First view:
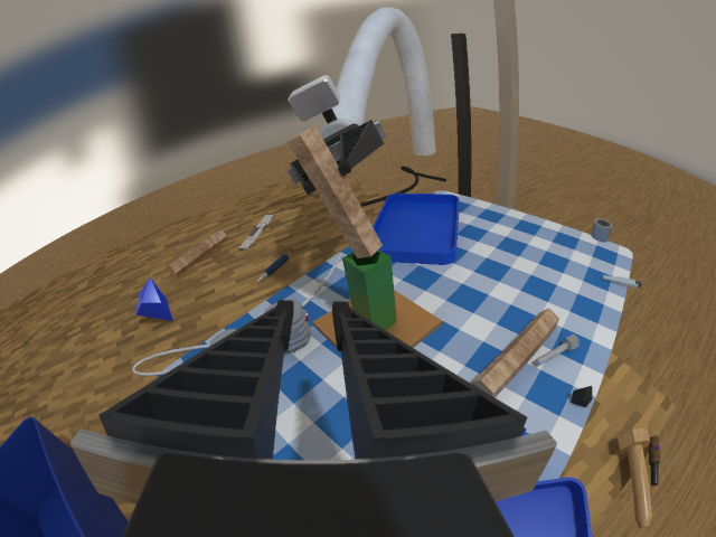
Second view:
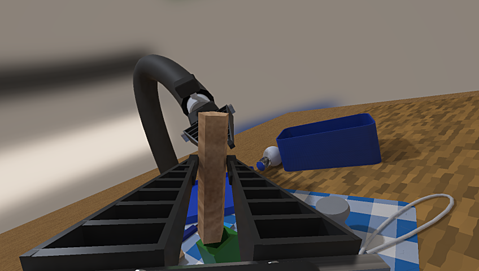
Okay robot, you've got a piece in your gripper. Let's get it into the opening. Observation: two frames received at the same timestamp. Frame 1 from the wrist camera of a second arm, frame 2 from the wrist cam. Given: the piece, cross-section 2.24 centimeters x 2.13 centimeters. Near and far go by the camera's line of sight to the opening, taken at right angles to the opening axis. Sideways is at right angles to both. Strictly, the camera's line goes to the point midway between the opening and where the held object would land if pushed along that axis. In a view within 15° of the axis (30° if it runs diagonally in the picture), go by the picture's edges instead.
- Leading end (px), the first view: (369, 249)
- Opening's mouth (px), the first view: (366, 257)
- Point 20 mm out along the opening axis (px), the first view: (362, 235)
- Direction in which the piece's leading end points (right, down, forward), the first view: [0.47, 0.76, 0.45]
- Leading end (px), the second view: (211, 234)
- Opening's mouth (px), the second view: (216, 237)
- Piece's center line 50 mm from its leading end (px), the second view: (212, 181)
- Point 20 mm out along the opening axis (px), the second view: (209, 218)
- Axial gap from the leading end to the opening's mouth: 5.8 mm
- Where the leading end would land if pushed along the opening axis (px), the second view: (213, 240)
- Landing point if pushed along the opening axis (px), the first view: (370, 255)
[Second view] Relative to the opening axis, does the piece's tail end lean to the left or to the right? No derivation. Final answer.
Right
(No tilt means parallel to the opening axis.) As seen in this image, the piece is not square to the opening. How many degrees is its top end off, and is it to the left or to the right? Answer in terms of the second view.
18 degrees, to the right
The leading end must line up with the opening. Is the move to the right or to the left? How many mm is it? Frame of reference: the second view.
Right, 3.6 mm
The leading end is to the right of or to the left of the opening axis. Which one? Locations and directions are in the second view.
Left
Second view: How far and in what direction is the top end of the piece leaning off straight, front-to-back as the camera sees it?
10° toward the camera
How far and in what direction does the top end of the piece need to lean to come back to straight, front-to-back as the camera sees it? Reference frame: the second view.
10° away from the camera
